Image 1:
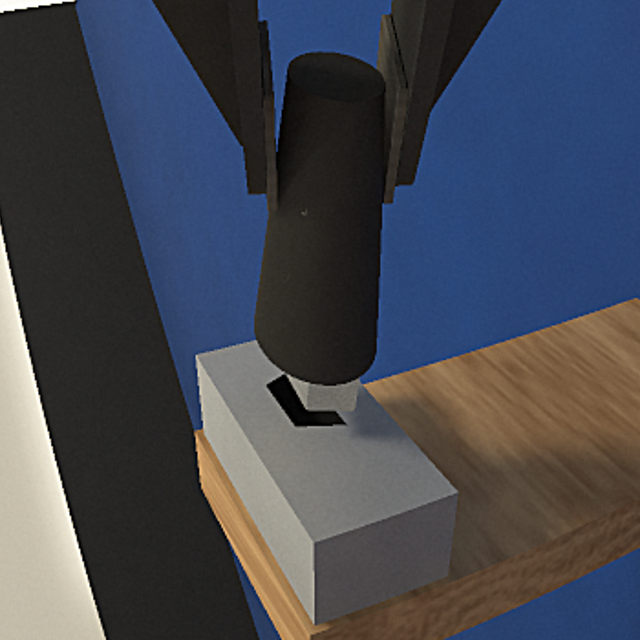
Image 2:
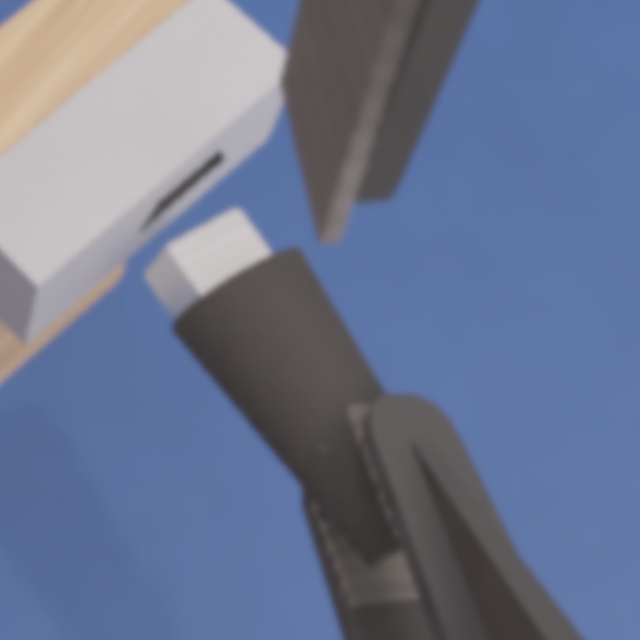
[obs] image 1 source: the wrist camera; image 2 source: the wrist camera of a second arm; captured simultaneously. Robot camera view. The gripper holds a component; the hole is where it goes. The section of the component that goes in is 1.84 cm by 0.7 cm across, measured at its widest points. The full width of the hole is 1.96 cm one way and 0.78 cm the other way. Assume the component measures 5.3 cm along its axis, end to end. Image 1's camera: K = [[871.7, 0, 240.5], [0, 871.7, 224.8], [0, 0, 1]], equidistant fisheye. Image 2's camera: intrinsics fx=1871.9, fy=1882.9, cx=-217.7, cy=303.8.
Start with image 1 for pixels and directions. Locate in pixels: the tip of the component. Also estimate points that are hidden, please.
(310, 379)

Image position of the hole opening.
(301, 399)

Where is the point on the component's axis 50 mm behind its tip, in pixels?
(334, 99)

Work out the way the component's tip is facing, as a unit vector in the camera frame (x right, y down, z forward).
[-0.01, 0.81, 0.58]

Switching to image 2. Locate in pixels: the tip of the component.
(198, 236)

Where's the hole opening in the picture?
(185, 186)

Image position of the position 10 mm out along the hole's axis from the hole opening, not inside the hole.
(233, 231)

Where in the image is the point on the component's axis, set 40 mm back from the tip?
(356, 459)

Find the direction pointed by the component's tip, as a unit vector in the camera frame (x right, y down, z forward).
[-0.48, -0.80, 0.35]

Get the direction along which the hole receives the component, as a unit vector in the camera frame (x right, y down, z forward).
[-0.65, -0.69, 0.32]

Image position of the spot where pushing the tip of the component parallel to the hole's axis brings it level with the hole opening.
(164, 204)

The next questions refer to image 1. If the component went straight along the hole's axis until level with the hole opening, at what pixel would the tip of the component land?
(311, 413)

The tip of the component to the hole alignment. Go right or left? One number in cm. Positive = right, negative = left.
-0.2

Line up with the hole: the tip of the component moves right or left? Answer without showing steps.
Left

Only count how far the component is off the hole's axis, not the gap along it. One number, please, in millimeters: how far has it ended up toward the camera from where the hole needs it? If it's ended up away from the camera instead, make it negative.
+4 mm

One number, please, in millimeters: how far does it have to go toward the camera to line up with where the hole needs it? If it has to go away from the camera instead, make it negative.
-4 mm

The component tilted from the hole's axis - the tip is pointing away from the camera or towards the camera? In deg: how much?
Away, 11°

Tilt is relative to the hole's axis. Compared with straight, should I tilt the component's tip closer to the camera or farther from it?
Closer to the camera.

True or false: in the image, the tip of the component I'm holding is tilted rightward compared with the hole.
False

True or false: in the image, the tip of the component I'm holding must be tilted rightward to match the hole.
True
